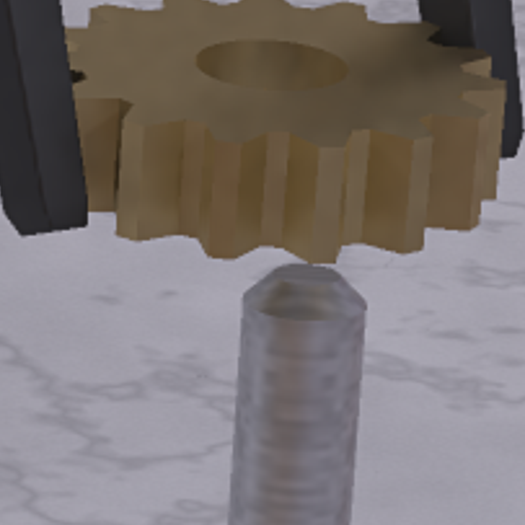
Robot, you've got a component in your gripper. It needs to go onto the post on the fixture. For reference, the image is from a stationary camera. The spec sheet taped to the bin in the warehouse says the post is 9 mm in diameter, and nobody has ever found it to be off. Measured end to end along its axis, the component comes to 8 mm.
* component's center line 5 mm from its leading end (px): [268, 108]
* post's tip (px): [306, 274]

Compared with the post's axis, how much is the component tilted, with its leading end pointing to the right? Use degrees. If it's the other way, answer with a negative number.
0

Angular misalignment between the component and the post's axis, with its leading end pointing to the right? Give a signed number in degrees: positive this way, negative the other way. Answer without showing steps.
0

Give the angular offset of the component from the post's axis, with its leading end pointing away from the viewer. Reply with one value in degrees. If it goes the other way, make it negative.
4

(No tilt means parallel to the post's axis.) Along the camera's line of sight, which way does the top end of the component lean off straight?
Toward the camera
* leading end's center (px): [263, 175]
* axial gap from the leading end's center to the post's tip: 8.5 mm

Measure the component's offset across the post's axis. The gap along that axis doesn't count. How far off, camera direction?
4.6 mm too close to the camera.

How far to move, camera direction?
4.6 mm away from the camera.
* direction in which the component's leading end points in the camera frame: [-0.08, 0.96, 0.27]
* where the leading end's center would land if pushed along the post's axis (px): [255, 291]
